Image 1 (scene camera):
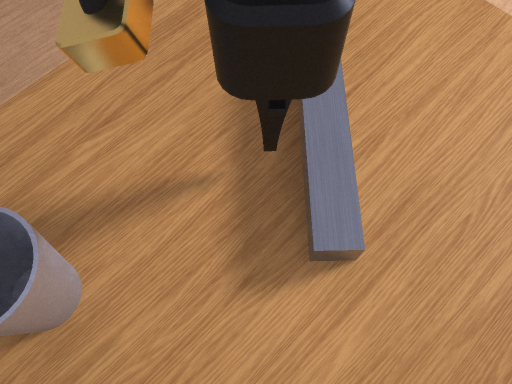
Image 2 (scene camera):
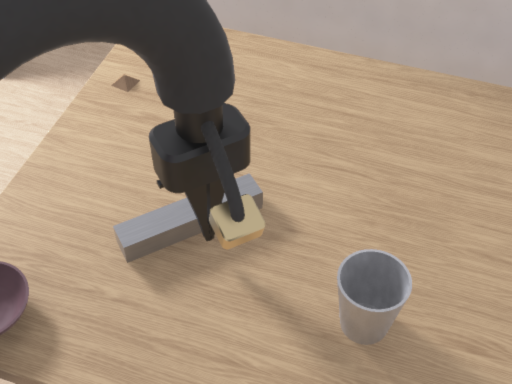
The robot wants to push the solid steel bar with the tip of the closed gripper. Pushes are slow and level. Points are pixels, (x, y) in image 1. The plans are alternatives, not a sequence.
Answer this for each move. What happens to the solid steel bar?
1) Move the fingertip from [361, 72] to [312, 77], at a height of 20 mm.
It slides, and turns counterclockwise by about 15° (seen from above).
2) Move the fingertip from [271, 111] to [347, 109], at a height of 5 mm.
It slides, and turns clockwise by about 25° (seen from above).
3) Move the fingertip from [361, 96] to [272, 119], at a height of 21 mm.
It slides, and turns counterclockwise by about 35° (seen from above).
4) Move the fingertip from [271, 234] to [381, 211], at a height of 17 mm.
It slides, and turns counterclockwise by about 30° (seen from above).
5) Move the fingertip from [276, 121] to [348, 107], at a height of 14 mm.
It slides, and turns clockwise by about 25° (seen from above).
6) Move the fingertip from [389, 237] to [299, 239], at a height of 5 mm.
It slides, and turns clockwise by about 25° (seen from above).
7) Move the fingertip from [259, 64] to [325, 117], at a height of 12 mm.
It slides, and turns clockwise by about 15° (seen from above).
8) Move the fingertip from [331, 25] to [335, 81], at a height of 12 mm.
It slides along with almost no turn.
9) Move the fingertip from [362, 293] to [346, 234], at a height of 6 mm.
It slides along with almost no turn.
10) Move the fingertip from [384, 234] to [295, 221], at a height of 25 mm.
It slides, and turns clockwise by about 25° (seen from above).
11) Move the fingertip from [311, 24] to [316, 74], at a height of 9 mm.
It slides along with almost no turn.
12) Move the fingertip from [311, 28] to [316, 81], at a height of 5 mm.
It slides along with almost no turn.
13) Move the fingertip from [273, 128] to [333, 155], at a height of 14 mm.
It slides along with almost no turn.
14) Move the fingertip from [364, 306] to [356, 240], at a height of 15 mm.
It slides along with almost no turn.
